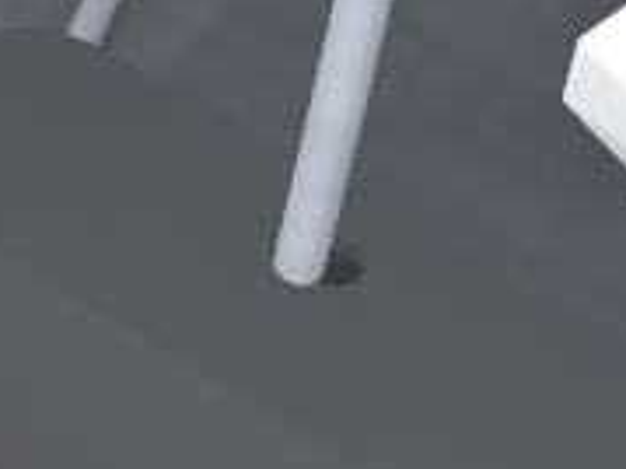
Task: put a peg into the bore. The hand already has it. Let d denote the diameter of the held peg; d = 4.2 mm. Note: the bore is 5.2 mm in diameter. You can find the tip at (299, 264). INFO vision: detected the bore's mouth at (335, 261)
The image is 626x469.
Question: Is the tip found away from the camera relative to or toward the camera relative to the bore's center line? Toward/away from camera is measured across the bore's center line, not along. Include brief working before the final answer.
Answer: Tip at (299, 264), bore at (335, 261)
Gap along the axis ≈ 7.4 mm
Pushed straight in, it lands at (285, 322)
Its miss has a component of 72.3 px toward the camera
Scale that way ≈ 9.7 px/mm
Offset = 72.3 / 9.7 = 7.5 mm
So: Toward
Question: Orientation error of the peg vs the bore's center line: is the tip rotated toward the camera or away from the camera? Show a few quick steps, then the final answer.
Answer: Tip at (299, 264)
20 mm back along its center line: (345, 71)
If it were straight, that would be at (341, 90)
The difference has a component of 20.6 px away from the camera
At about 9.47 px/mm, that's 20.6 / 9.47 = 2.2 mm
Its rear end leans asin(2.2 / 20) = 6° that way, so its tip points toward the camera
So: Toward
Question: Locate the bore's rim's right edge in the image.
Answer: (364, 269)
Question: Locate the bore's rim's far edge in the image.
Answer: (341, 238)
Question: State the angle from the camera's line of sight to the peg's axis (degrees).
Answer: 46
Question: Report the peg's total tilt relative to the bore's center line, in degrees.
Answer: 6
